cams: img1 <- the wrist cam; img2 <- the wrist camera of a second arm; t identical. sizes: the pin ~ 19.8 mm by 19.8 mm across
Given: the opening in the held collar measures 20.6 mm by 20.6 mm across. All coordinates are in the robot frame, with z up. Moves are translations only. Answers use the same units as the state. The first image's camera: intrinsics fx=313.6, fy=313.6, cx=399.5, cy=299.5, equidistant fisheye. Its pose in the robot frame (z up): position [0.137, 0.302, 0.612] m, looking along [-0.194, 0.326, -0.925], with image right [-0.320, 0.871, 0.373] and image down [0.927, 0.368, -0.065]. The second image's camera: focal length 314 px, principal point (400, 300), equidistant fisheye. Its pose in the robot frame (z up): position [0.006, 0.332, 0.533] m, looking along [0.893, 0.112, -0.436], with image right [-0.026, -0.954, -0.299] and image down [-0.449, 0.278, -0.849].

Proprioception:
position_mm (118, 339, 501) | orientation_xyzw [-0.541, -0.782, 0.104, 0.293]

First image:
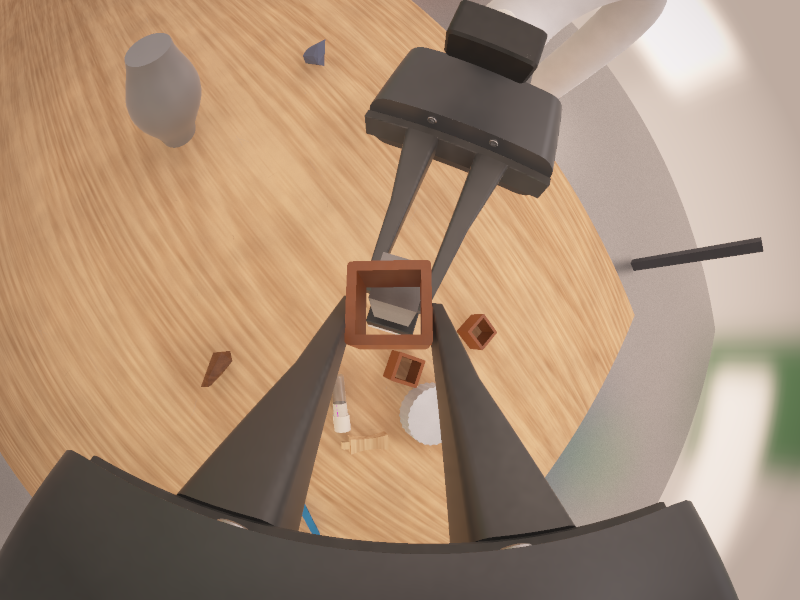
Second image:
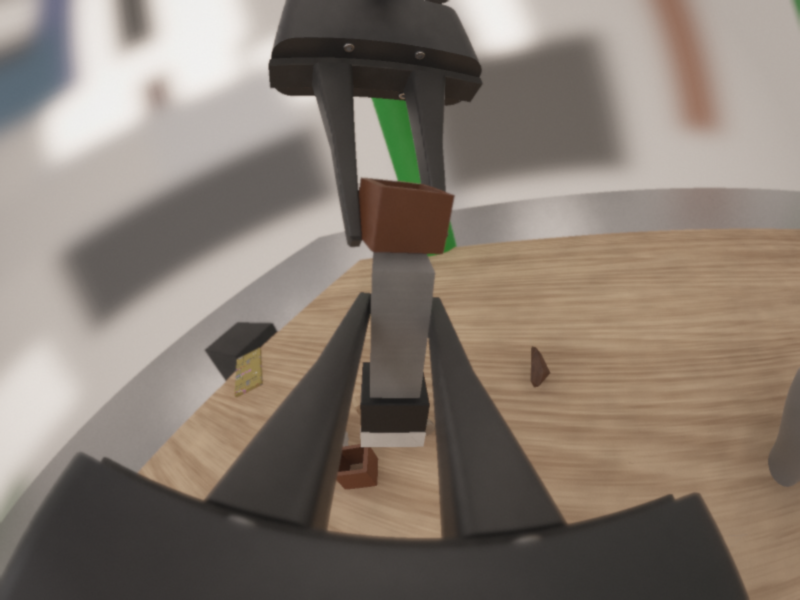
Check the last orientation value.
[-0.541, -0.782, 0.104, 0.293]
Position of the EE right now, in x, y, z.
(118, 339, 501)
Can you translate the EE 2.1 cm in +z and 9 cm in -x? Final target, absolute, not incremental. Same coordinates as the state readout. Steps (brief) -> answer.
Now at (118, 339, 501)
Move by (-90, 0, 21)
x: 118 - 90 = 28
y: 339 + 0 = 339
z: 501 + 21 = 522
Answer: (28, 339, 522)
